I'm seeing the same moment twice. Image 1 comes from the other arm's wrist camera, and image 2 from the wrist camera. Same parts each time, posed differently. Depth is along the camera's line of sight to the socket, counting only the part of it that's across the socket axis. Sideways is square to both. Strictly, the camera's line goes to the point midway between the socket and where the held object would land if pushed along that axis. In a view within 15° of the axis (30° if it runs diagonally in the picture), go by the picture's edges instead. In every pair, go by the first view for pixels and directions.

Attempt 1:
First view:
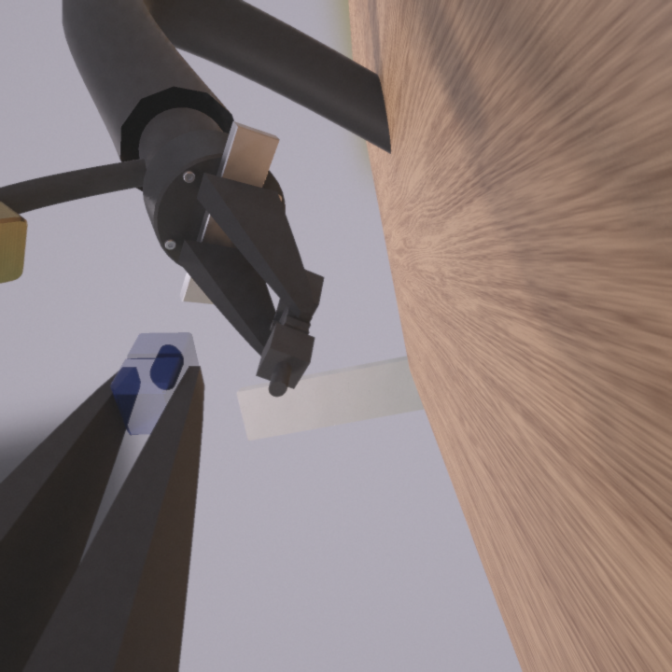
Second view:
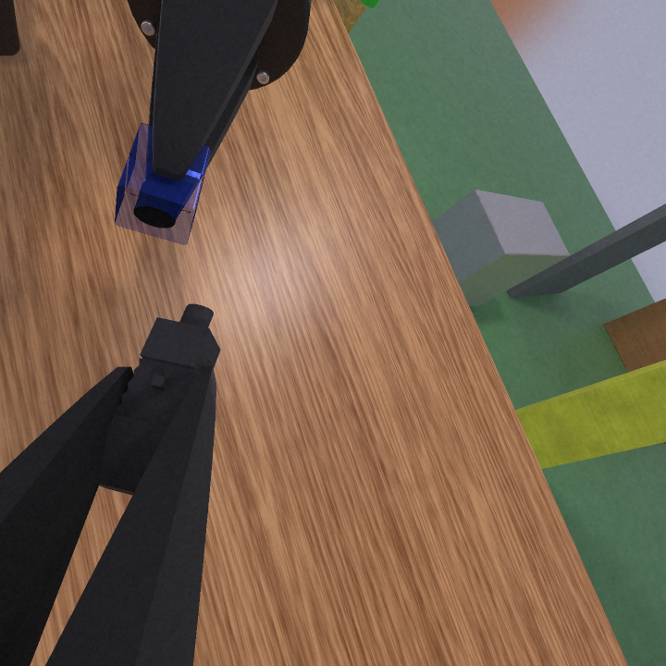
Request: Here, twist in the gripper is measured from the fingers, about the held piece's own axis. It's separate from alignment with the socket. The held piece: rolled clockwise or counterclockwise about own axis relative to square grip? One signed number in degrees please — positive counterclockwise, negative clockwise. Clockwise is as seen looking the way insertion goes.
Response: 0
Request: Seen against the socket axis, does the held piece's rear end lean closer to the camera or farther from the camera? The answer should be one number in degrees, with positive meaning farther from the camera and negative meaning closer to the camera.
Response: -11
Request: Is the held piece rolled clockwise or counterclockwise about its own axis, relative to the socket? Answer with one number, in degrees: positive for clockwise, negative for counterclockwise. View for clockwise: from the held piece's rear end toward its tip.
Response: -25
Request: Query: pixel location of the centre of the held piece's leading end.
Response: (277, 389)
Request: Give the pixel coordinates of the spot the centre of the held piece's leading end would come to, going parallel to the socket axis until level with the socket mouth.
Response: (276, 400)

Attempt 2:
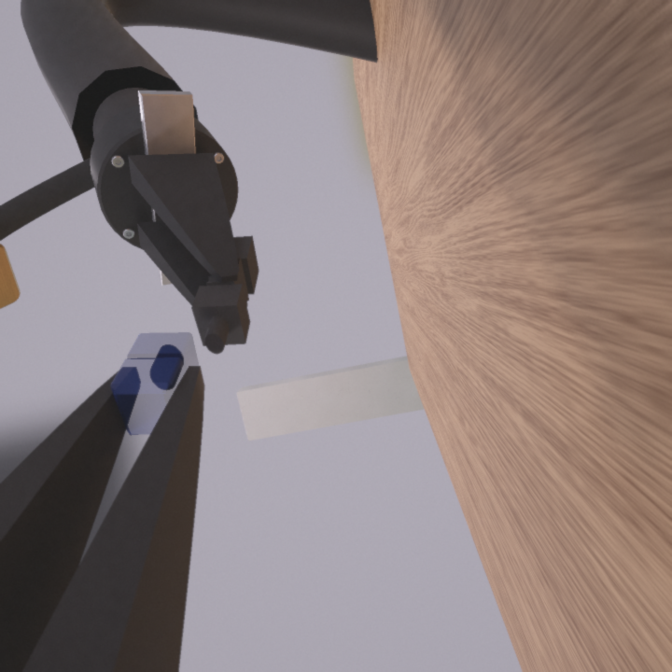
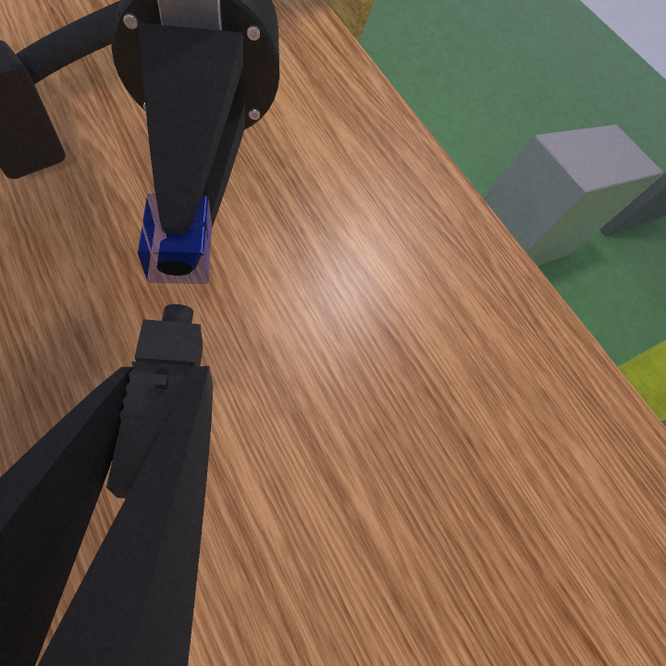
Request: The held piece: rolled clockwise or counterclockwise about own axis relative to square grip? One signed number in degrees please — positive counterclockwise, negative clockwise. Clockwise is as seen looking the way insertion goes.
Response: -11
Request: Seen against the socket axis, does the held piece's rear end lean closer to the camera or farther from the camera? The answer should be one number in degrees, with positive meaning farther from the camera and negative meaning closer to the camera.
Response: -3
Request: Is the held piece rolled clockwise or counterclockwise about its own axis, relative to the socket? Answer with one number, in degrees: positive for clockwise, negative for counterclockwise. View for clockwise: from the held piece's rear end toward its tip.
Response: 3
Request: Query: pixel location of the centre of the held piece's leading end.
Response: (214, 343)
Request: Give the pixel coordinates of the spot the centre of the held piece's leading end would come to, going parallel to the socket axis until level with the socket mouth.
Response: (209, 358)

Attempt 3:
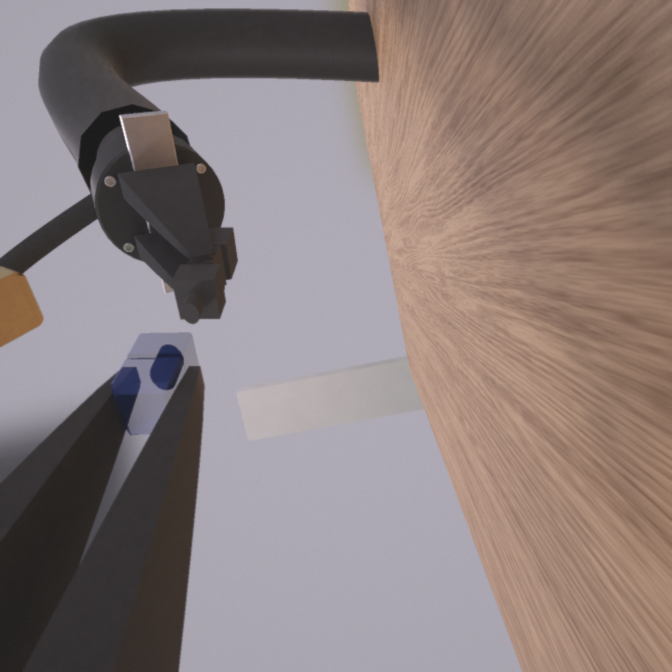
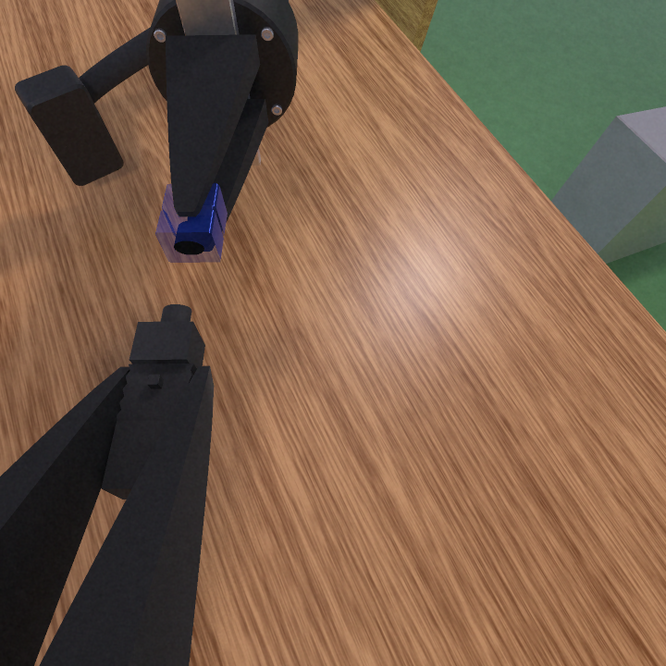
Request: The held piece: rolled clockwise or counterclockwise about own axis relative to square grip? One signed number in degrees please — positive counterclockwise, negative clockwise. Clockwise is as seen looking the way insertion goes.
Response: 0
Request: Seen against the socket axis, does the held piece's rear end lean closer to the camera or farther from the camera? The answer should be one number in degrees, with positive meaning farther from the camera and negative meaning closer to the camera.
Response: 0
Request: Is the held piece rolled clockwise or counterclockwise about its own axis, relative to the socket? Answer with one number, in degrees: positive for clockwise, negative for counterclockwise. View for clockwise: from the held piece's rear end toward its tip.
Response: 0
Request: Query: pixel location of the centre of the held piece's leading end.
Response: (190, 313)
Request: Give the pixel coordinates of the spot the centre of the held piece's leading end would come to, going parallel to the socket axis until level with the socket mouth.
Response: (171, 357)

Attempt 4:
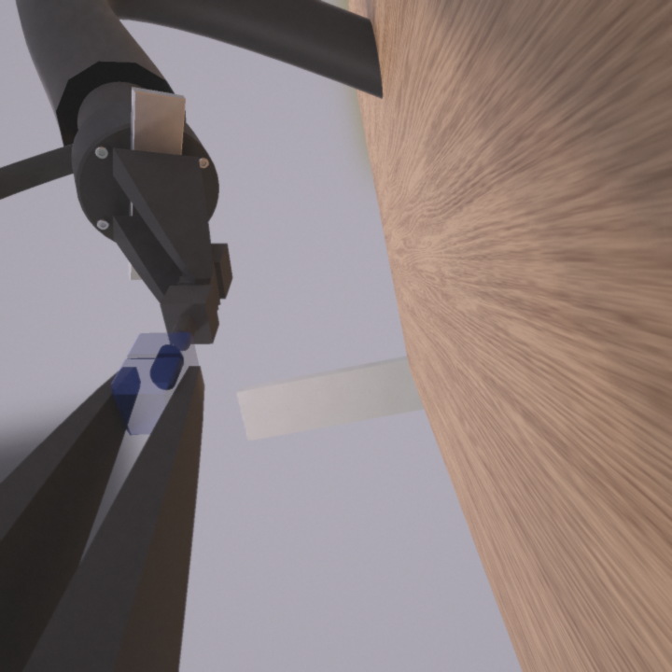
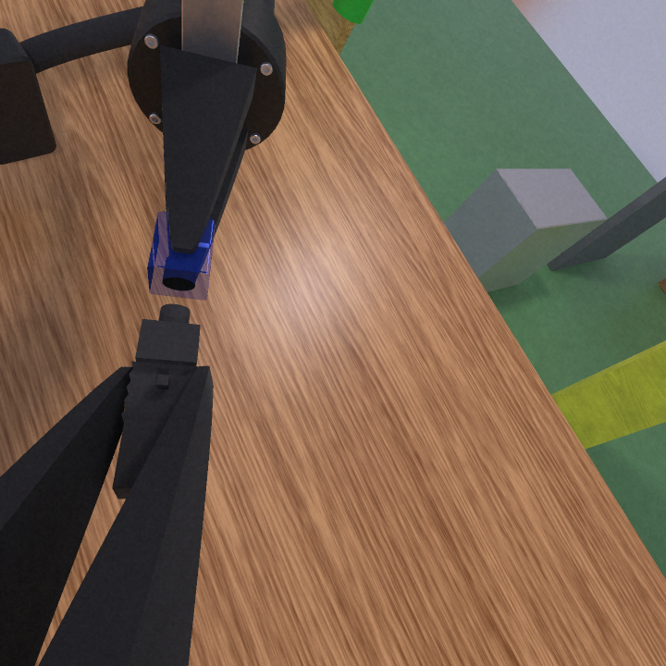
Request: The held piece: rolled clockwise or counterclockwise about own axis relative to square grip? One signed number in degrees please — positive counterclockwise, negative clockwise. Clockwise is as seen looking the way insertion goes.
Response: -16
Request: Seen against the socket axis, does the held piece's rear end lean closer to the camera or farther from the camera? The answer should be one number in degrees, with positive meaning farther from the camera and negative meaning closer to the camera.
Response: 0
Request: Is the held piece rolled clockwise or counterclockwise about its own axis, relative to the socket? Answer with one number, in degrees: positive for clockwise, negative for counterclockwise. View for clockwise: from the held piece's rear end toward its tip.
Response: 0
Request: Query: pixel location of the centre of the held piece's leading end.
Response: (180, 340)
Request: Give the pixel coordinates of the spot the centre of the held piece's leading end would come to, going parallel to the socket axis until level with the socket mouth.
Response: (172, 358)
